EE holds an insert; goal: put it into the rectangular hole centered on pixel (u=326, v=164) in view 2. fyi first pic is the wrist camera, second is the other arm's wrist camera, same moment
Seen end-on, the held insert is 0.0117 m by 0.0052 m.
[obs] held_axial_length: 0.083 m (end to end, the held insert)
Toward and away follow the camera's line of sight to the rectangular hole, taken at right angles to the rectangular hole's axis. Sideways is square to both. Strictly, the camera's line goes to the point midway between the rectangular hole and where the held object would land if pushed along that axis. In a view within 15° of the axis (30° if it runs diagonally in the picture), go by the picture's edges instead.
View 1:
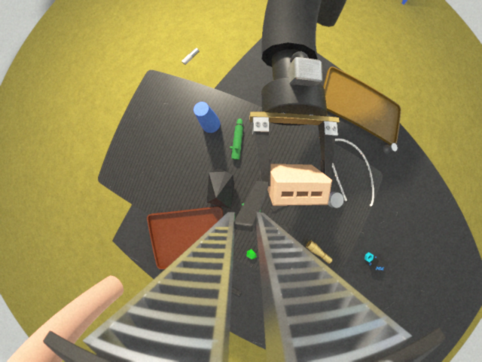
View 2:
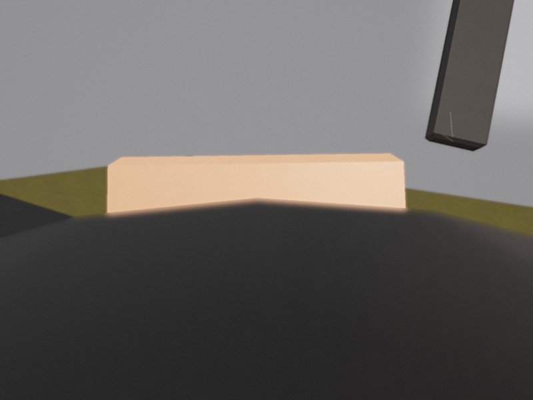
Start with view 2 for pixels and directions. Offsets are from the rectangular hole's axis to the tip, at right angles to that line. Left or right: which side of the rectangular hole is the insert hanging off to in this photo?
right

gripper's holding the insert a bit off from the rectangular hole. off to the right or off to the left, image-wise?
to the right

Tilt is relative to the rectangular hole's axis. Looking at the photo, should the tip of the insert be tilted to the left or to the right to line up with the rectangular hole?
To the right.

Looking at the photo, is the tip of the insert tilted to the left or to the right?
To the left.

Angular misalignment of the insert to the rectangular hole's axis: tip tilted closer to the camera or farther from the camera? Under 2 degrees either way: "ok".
Closer

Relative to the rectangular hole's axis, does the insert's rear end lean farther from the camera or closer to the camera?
Farther

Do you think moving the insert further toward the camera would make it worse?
Yes

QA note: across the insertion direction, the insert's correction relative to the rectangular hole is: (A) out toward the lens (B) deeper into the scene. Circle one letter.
B
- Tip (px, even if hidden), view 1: (262, 183)
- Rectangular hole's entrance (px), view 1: (287, 194)
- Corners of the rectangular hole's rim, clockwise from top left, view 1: (281, 191), (293, 191), (293, 197), (281, 197)
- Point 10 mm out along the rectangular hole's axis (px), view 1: (289, 198)
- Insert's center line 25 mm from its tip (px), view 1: (258, 192)
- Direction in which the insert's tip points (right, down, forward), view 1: [0.26, -0.32, 0.91]
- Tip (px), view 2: (454, 144)
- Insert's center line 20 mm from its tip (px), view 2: (471, 59)
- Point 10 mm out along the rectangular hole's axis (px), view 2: (325, 124)
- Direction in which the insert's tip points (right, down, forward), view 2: [-0.22, 0.97, -0.09]
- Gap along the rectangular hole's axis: 1.9 mm
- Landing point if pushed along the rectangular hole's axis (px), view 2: (454, 153)
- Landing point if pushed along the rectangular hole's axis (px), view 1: (262, 183)

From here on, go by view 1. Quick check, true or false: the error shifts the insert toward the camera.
True

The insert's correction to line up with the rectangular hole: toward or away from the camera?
Away
